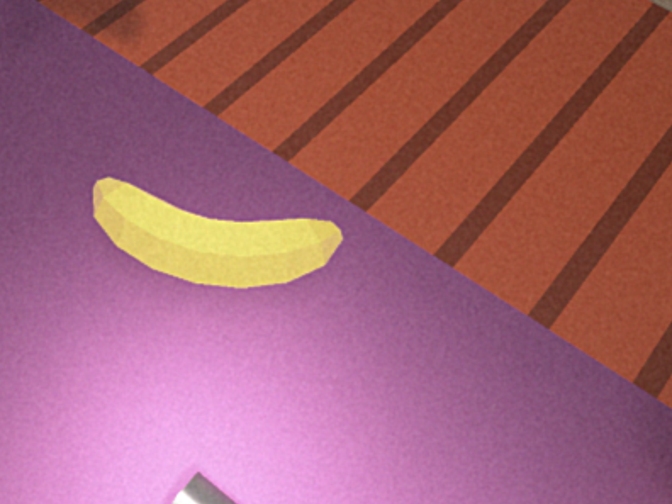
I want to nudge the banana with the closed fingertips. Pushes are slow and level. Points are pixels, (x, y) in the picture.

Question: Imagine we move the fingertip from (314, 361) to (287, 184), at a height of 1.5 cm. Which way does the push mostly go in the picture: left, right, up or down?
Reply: up

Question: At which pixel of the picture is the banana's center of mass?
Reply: (206, 239)

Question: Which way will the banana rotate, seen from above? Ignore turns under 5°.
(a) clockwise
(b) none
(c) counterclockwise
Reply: c
